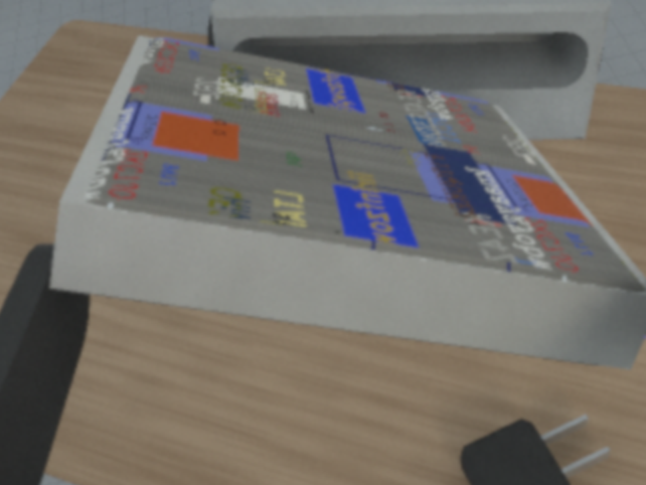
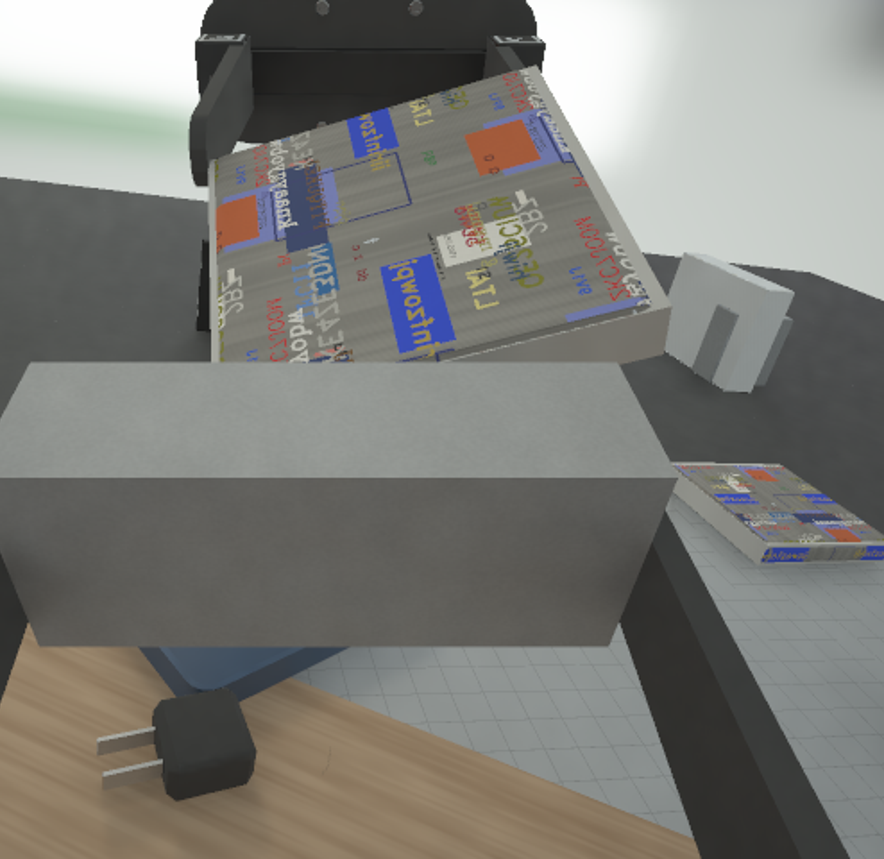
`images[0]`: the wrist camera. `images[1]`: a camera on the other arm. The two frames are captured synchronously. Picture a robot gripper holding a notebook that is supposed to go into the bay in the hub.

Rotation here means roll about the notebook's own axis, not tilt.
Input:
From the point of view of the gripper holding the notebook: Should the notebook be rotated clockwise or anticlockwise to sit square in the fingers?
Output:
anticlockwise

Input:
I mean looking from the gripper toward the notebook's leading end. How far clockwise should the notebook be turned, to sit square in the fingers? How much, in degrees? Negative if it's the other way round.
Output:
-14

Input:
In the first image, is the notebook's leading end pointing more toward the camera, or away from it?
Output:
away
